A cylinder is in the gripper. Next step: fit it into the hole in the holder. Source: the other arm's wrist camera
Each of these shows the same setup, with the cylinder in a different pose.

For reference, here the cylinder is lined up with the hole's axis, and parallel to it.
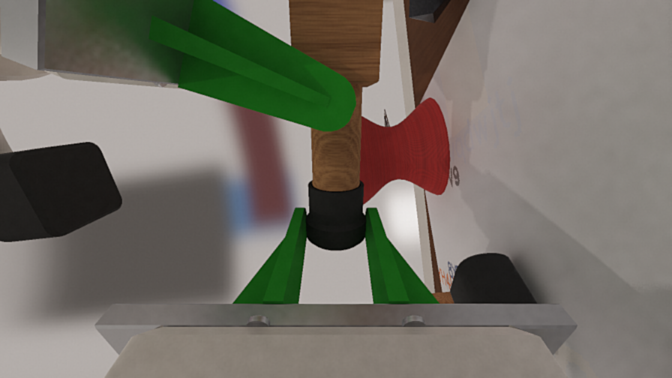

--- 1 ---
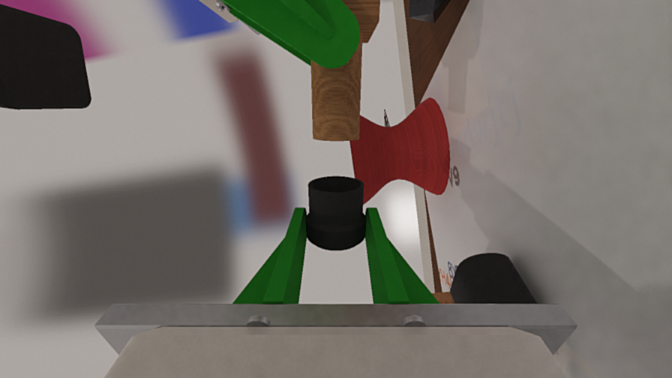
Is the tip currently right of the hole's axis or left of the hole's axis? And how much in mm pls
0.0 mm
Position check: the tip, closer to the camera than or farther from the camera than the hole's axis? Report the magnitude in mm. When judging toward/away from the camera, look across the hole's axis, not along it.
Farther, 6.6 mm
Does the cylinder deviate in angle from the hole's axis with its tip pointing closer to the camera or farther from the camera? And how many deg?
Closer, 1°
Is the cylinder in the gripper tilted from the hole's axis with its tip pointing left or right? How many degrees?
0°

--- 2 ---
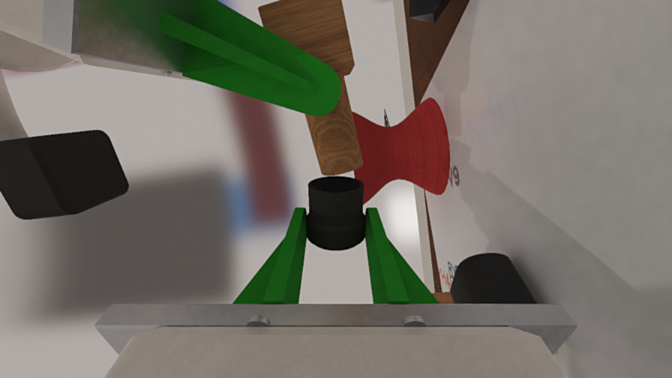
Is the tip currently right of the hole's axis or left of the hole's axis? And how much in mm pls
Right, 2.5 mm
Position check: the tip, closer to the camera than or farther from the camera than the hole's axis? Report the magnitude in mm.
Farther, 10.8 mm
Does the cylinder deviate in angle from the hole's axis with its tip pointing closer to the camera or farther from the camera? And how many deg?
0°
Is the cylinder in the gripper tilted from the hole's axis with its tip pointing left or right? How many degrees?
Right, 14°

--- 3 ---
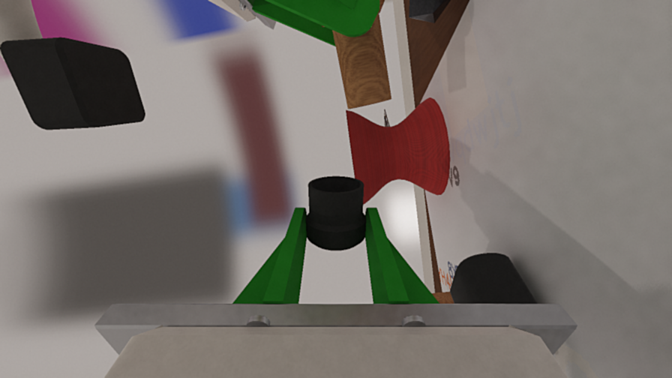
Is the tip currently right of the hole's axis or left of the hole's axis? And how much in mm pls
Right, 13.0 mm
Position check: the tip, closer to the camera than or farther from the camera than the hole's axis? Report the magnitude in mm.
Farther, 17.7 mm
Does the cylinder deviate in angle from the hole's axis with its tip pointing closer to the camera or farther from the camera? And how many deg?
Closer, 3°
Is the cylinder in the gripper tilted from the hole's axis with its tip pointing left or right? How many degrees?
Right, 12°

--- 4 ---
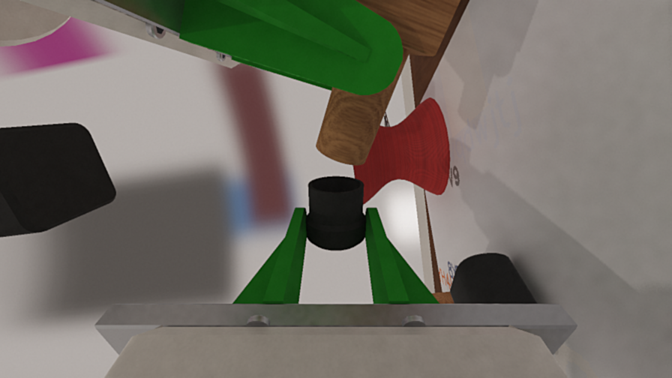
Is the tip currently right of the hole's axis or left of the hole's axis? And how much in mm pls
Right, 1.8 mm
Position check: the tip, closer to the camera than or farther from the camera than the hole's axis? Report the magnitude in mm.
Closer, 5.8 mm
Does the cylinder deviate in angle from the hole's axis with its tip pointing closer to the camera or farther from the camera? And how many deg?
Farther, 10°
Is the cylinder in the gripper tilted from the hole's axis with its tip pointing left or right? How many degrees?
Left, 18°

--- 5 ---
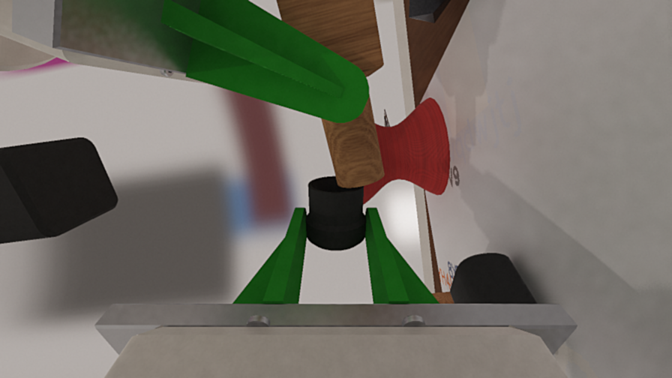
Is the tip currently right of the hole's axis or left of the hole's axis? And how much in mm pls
Right, 9.8 mm
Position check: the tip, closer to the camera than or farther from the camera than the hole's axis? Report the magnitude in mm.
0.0 mm
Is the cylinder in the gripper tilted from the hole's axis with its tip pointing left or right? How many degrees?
Right, 14°

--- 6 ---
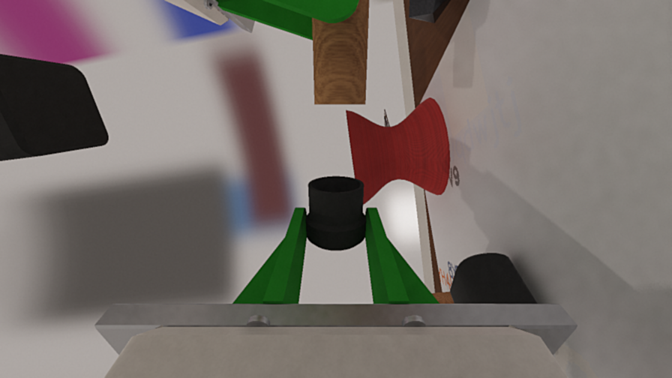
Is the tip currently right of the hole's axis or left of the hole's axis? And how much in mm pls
Right, 1.4 mm
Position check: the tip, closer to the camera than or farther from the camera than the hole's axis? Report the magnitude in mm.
Farther, 1.4 mm
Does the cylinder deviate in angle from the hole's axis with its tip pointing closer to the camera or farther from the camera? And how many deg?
Closer, 1°
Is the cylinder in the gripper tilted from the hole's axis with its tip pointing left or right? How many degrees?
0°

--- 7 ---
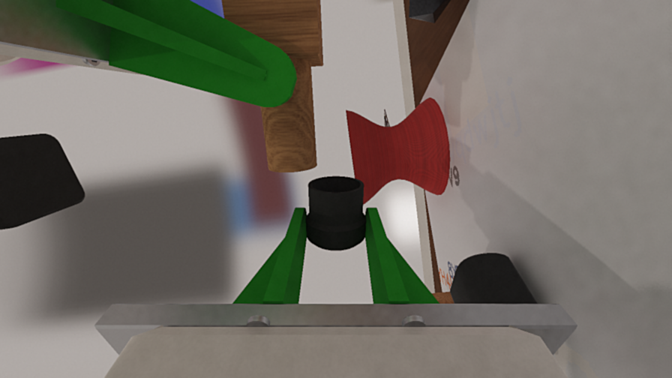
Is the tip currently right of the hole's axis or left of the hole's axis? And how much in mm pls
Left, 16.7 mm
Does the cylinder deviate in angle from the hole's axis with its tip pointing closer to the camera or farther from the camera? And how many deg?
0°
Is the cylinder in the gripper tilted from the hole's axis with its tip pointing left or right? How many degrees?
Right, 2°
